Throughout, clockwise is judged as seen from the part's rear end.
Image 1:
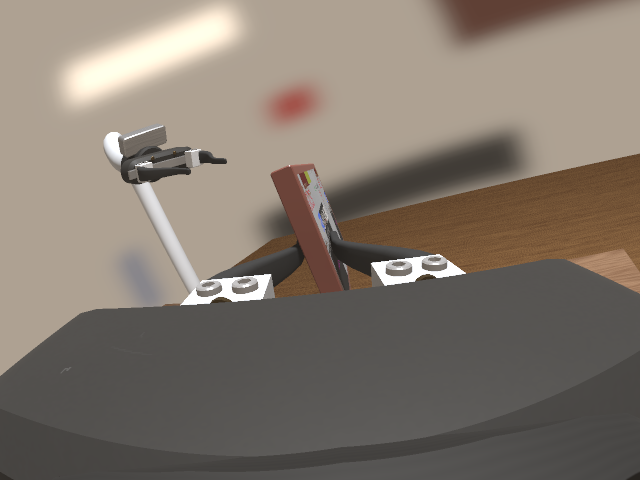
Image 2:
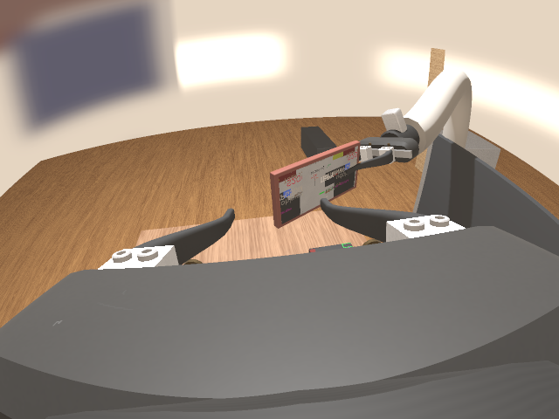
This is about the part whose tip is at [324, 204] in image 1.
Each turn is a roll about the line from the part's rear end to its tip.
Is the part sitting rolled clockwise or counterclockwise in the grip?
counterclockwise
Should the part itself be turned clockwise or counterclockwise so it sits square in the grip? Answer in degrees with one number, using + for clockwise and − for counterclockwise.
15.6
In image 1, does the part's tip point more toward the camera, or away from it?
away
